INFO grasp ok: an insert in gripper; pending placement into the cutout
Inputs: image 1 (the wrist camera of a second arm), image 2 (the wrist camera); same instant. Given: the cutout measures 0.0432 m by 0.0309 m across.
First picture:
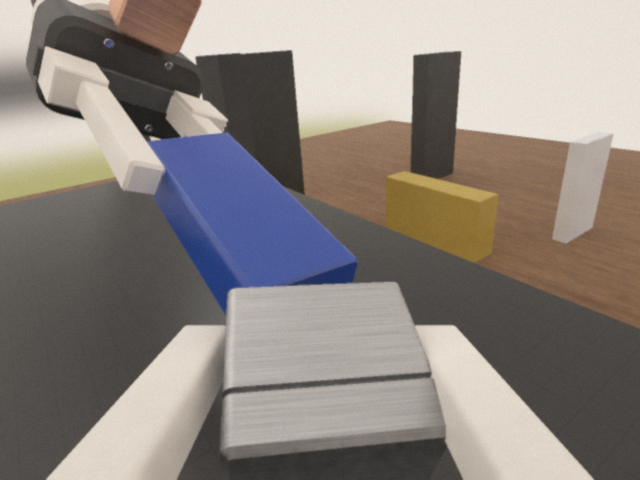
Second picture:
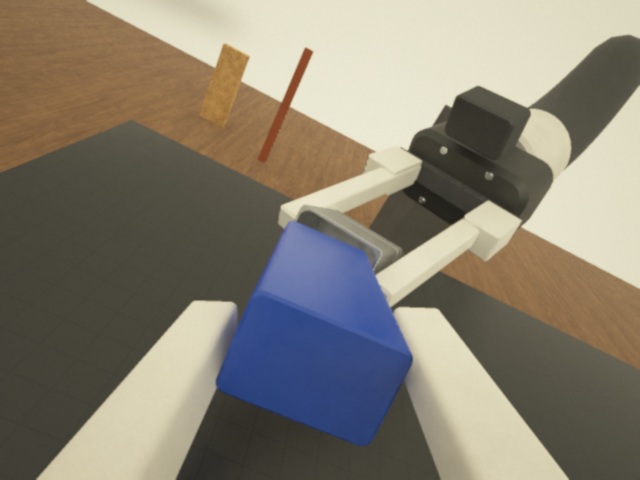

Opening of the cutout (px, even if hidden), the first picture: (312, 326)
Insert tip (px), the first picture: (305, 305)
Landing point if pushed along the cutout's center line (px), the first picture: (308, 328)
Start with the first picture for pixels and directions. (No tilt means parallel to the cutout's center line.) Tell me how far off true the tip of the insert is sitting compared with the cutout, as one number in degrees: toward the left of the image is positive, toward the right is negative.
-25.5°
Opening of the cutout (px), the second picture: (324, 257)
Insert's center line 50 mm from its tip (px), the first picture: (235, 218)
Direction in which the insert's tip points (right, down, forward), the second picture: [0.00, -0.20, 0.98]
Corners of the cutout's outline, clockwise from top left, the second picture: (303, 206), (379, 252), (346, 310), (275, 261)
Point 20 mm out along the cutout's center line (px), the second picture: (306, 259)
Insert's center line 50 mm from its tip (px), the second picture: (316, 299)
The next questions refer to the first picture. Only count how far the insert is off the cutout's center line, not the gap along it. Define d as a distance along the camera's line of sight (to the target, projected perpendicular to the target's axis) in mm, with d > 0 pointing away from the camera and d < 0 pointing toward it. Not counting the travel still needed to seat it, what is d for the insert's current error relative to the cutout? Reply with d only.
1.0
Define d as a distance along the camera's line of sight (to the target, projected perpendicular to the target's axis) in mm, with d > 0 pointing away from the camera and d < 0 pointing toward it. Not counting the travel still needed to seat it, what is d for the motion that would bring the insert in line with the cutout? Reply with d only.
-1.0
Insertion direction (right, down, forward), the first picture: [0.14, 0.62, -0.77]
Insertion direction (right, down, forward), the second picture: [0.40, 0.00, 0.92]
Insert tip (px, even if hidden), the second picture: (317, 261)
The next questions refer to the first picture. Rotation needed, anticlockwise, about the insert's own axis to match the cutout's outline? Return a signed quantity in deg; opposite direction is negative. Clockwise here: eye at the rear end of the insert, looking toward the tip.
-4.2
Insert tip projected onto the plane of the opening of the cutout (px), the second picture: (325, 260)
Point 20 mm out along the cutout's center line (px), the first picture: (304, 278)
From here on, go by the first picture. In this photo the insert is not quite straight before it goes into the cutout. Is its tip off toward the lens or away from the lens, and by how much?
Away from the lens, 6.2°
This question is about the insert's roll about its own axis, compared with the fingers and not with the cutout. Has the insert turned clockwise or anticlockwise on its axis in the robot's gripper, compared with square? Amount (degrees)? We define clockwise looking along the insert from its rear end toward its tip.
Clockwise, 21.8 degrees
